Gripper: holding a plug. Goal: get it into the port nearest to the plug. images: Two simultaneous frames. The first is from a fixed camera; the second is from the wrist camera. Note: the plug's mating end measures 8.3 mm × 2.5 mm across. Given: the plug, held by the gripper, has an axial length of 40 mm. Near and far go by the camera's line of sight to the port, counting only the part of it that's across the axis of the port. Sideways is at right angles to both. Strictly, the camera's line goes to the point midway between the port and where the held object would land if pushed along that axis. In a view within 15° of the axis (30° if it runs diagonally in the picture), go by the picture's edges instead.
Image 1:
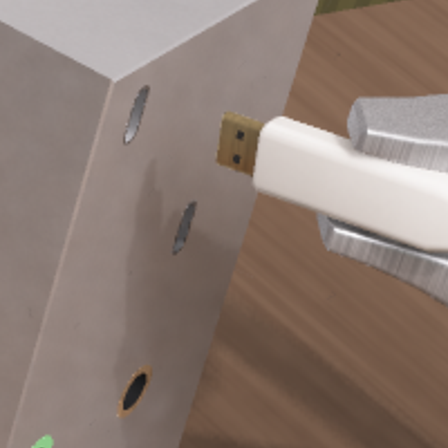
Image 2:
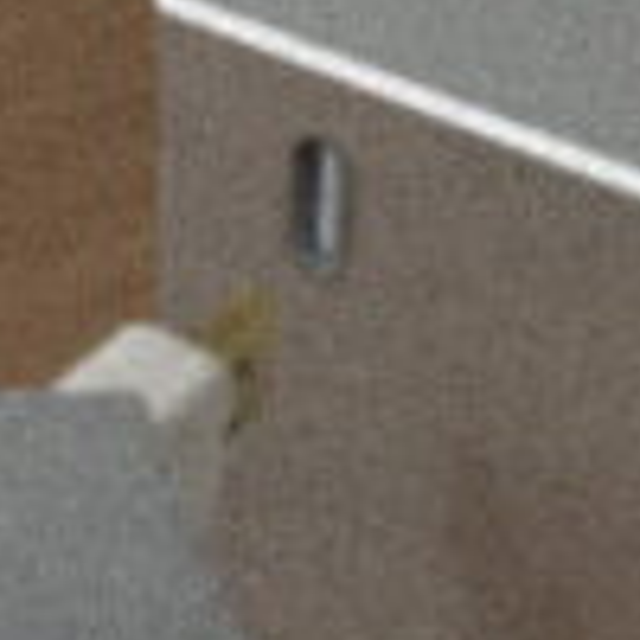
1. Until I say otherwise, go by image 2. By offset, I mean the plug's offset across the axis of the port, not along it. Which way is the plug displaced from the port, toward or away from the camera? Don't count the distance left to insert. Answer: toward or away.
toward
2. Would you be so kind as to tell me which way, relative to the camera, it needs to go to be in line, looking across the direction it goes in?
Away from the camera
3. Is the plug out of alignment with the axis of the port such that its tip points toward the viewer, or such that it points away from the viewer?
away
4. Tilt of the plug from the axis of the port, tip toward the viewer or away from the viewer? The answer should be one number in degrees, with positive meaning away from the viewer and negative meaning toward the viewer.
8
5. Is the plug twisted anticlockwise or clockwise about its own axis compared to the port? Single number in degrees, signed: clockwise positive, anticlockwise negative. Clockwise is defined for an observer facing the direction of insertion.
2
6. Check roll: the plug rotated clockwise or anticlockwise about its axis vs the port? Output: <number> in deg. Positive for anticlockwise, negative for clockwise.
-2
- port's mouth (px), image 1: [136, 115]
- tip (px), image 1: [222, 137]
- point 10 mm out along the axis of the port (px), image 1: [195, 146]
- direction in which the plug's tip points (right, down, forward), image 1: [-0.78, -0.29, 0.56]
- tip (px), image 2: [252, 355]
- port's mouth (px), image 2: [319, 209]
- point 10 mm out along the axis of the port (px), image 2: [211, 320]
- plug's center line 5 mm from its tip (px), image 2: [195, 404]
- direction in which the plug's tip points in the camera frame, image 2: [0.63, -0.52, 0.58]
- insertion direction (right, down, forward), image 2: [0.63, -0.63, 0.46]
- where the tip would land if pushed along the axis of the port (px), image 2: [383, 218]
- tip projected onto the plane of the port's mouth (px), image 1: [151, 100]
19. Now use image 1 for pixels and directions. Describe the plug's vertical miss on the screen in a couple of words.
Too far up
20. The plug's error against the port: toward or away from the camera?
Away
